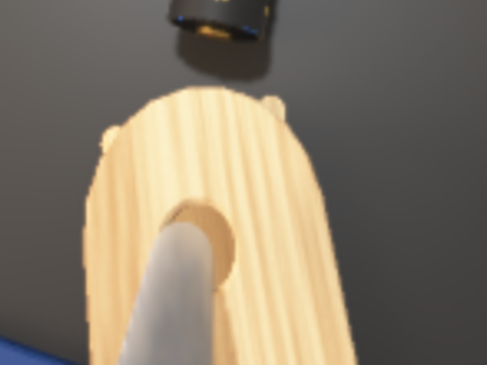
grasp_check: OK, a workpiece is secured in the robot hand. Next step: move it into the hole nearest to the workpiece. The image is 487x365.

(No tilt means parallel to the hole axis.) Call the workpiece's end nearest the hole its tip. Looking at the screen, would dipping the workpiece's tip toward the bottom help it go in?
Yes
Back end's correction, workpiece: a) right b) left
b
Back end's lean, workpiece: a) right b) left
a
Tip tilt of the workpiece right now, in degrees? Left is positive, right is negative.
+3.6°
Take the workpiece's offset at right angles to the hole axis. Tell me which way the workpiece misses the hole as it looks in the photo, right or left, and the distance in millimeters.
Left, 1 millimeter
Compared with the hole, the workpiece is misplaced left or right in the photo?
Left
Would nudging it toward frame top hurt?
No
